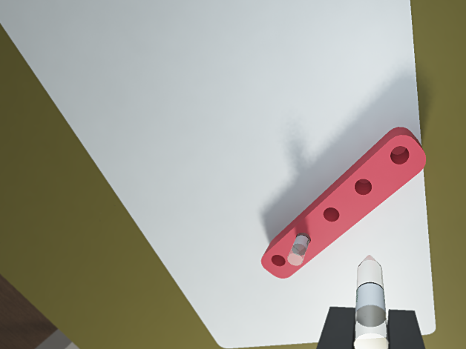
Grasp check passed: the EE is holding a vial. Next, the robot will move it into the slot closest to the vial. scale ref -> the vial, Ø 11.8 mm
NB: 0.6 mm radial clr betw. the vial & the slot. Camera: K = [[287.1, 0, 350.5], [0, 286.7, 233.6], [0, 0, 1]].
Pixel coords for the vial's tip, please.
(369, 257)
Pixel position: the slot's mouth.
(363, 187)
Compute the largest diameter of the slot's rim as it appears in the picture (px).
17 px
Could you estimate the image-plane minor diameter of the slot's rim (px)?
16 px
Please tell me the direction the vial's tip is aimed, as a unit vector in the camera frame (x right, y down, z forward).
[0.04, -0.50, 0.86]
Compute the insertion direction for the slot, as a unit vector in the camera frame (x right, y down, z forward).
[0.08, -0.53, 0.85]
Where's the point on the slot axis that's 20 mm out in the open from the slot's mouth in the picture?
(362, 198)
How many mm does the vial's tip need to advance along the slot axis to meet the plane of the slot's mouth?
84.6 mm
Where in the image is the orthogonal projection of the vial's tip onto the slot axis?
(356, 253)
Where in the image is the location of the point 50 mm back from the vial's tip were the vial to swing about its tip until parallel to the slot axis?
(366, 341)
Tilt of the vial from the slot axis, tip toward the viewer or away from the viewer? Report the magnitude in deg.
Away, 2 deg
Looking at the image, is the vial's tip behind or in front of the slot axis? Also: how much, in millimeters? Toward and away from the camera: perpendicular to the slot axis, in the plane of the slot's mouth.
Behind, 1.9 mm
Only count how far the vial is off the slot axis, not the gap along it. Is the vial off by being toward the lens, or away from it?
Away from the lens, 1.9 mm.
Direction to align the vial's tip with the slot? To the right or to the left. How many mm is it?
Left, 6.7 mm
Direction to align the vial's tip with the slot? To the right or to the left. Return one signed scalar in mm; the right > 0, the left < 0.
-6.7
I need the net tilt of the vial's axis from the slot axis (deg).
3 deg
